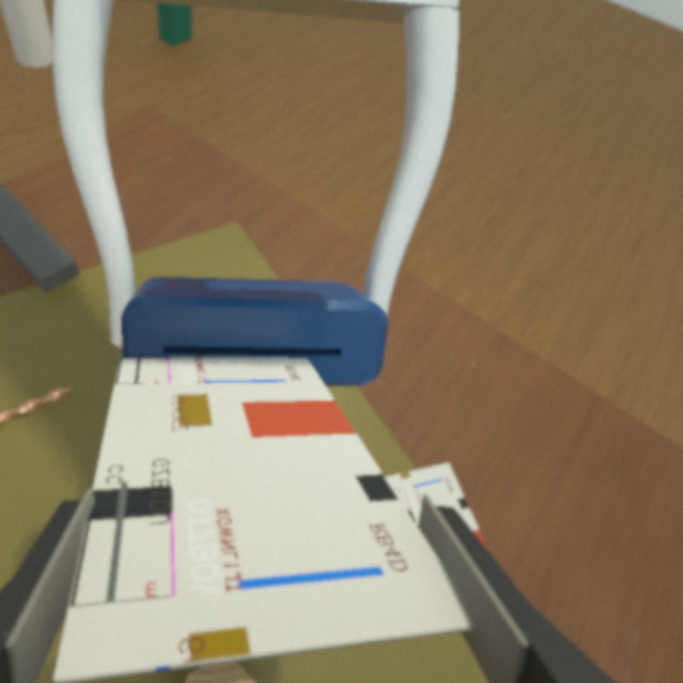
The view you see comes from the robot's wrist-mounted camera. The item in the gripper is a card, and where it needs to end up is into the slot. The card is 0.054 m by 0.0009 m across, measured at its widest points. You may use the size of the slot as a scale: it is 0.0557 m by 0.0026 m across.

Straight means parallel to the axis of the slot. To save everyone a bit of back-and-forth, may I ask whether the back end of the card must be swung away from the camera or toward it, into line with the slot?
Toward
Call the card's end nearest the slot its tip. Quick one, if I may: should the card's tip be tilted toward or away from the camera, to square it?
Away
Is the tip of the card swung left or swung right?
It's swung left.
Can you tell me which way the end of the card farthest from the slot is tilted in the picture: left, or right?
Right
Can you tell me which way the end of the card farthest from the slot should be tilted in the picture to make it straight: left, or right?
Left
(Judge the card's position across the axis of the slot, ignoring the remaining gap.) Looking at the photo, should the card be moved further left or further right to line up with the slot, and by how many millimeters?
Further right, 11.3 mm
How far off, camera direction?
2.1 mm too close to the camera.
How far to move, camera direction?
2.1 mm away from the camera.
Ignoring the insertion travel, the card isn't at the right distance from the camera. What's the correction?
Move it farther from the camera.
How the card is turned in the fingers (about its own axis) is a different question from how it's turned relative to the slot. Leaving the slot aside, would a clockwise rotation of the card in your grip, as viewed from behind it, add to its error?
Yes
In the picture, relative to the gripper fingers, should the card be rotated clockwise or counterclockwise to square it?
It should be rotated counterclockwise.
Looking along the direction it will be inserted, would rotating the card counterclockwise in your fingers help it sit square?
Yes
